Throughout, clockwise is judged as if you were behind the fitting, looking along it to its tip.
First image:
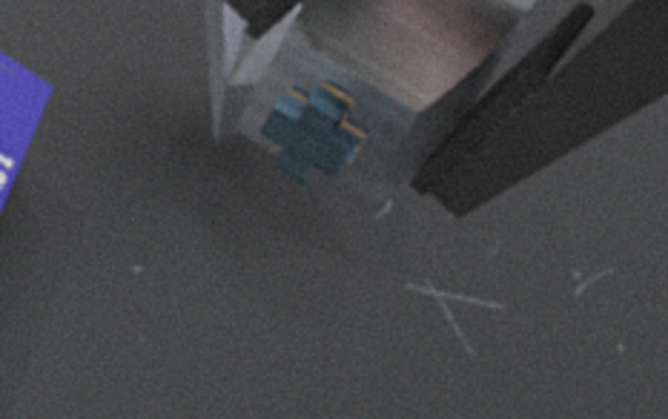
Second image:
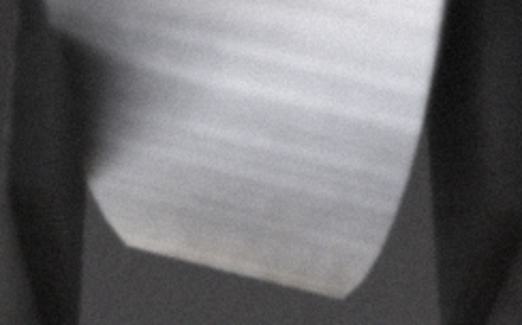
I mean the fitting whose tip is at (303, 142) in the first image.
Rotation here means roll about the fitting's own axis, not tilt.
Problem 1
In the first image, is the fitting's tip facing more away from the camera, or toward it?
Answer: toward

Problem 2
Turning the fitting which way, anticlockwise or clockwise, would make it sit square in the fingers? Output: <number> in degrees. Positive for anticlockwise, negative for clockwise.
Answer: 13

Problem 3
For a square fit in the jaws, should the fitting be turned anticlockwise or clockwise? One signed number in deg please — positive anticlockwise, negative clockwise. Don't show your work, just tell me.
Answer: 13
